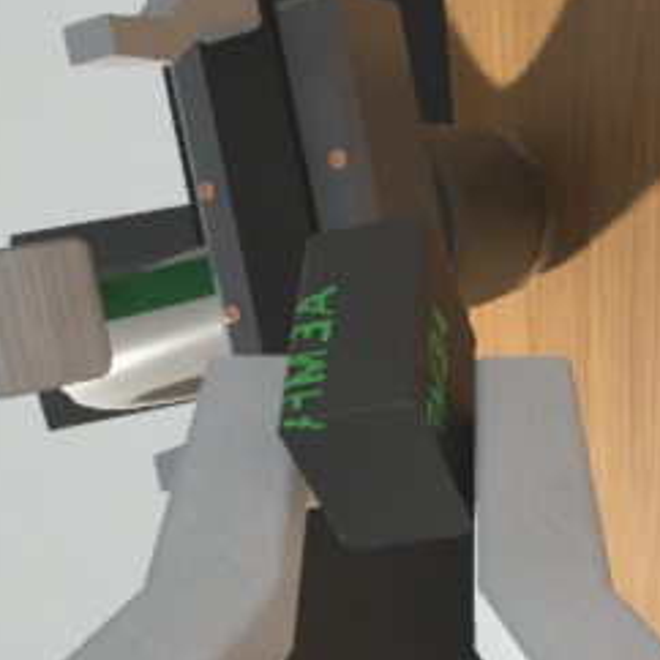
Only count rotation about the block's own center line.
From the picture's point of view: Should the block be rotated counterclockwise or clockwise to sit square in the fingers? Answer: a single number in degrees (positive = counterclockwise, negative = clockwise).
-15.6
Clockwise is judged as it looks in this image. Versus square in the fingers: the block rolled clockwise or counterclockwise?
counterclockwise
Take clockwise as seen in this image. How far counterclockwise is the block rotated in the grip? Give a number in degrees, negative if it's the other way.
15.6
